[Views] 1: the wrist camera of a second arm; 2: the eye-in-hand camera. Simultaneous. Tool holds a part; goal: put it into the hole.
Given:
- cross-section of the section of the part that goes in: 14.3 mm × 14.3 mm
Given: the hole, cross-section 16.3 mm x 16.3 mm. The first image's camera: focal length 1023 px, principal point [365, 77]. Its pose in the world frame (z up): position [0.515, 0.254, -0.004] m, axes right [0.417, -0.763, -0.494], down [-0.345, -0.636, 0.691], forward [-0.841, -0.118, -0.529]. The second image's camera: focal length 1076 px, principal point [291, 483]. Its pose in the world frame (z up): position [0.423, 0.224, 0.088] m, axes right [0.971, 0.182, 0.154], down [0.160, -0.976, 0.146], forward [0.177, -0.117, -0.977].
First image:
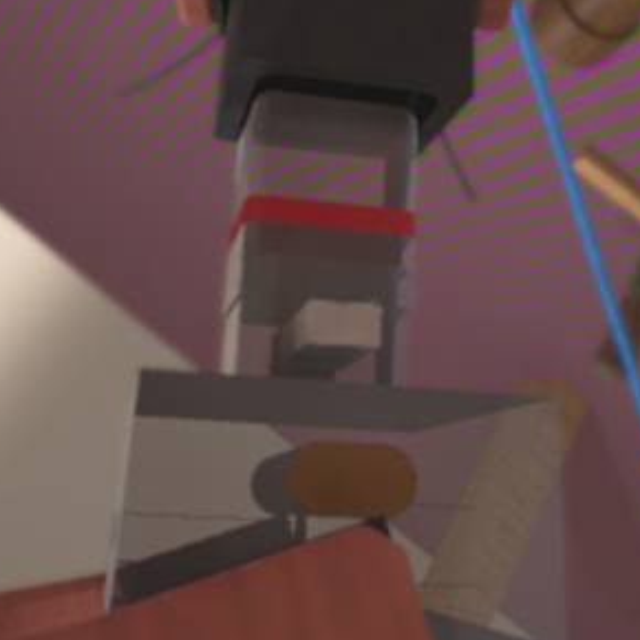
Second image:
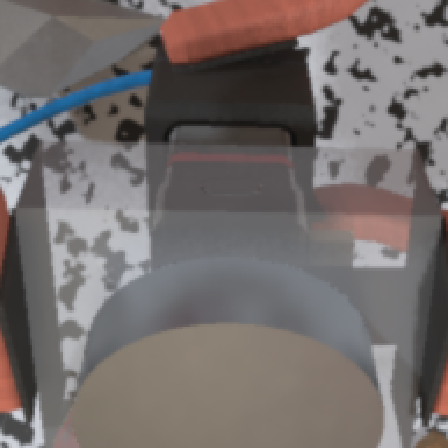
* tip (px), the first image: [324, 125]
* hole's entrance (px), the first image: [335, 116]
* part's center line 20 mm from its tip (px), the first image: [311, 348]
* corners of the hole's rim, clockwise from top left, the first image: [259, 70], [446, 95], [397, 153], [236, 134]
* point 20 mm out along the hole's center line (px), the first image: [322, 336]
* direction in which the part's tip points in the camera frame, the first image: [0.04, -0.92, 0.40]
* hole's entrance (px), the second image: [230, 186]
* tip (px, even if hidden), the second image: [230, 182]
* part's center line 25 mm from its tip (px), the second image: [230, 278]
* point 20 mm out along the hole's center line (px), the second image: [230, 259]
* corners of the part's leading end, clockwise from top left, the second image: [173, 126], [287, 129], [283, 234], [176, 232]
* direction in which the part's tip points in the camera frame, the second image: [-0.04, -0.62, 0.78]
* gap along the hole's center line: 1.1 mm
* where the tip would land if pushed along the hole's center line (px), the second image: [230, 179]
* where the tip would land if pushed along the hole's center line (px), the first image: [325, 114]
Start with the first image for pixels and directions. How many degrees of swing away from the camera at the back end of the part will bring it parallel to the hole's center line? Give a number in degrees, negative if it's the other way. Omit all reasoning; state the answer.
0
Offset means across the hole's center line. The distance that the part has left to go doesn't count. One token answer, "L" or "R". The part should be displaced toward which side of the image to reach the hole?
R
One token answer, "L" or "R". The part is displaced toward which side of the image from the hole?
L
